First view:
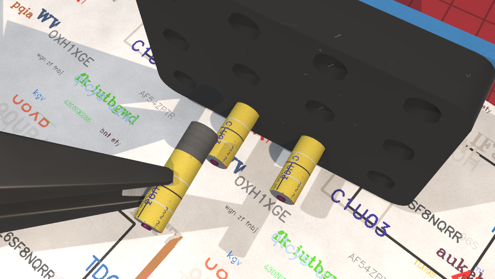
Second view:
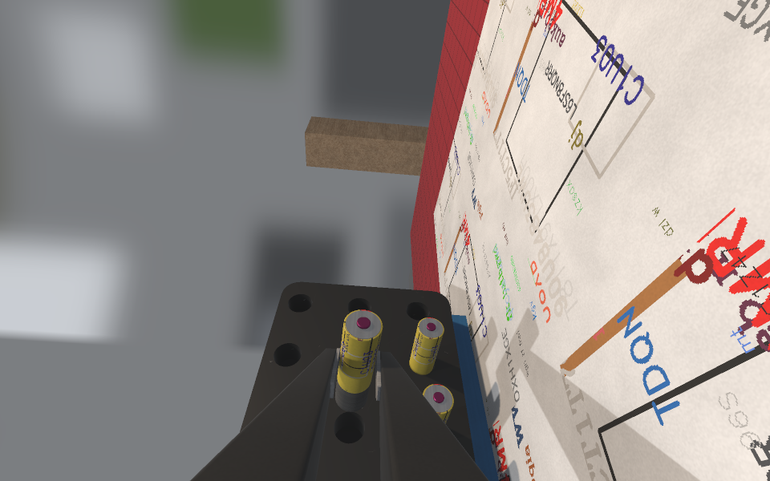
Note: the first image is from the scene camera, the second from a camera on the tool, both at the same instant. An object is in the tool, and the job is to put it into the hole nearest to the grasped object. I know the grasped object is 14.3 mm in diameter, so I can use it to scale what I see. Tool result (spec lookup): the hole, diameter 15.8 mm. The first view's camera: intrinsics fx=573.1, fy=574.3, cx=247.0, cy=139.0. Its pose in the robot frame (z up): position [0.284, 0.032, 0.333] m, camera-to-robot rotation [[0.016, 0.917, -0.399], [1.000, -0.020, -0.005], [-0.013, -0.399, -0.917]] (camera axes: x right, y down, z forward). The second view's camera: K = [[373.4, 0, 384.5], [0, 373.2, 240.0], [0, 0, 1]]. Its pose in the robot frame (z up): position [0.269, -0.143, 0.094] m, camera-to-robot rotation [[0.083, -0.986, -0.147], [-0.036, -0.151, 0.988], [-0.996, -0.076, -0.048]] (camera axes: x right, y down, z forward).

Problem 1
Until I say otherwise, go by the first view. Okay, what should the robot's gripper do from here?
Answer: Tilt the object's tail end 2° left and 3° towards the camera, pivoting on its tip. Move the object 1.8 mm right. Then guide it straight in.
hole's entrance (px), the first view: (245, 74)
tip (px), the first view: (205, 129)
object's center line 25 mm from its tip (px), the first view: (176, 176)
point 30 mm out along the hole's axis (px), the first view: (213, 124)
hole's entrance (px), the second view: (349, 427)
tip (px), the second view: (351, 396)
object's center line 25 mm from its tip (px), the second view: (356, 364)
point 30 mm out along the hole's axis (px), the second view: (351, 397)
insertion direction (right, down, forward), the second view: [-0.09, 0.77, 0.63]
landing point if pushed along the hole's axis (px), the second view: (349, 430)
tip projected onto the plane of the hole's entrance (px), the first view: (242, 72)
